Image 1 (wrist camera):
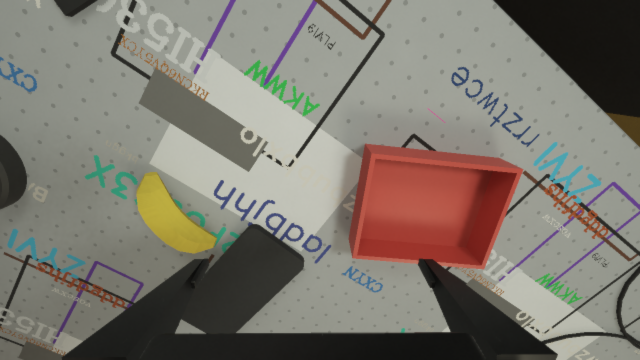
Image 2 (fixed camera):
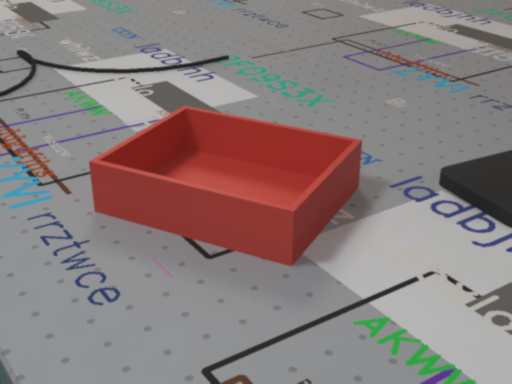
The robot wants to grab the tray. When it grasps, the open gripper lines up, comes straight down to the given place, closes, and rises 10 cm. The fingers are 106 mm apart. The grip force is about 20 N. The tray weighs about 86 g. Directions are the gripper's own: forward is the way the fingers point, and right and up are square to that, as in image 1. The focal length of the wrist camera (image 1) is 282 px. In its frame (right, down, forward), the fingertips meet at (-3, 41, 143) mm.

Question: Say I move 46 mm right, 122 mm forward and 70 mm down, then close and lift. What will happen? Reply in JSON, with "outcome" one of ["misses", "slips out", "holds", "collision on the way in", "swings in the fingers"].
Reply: {"outcome": "holds"}

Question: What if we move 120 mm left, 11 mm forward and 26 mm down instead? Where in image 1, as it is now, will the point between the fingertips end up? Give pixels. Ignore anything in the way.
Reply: (102, 286)
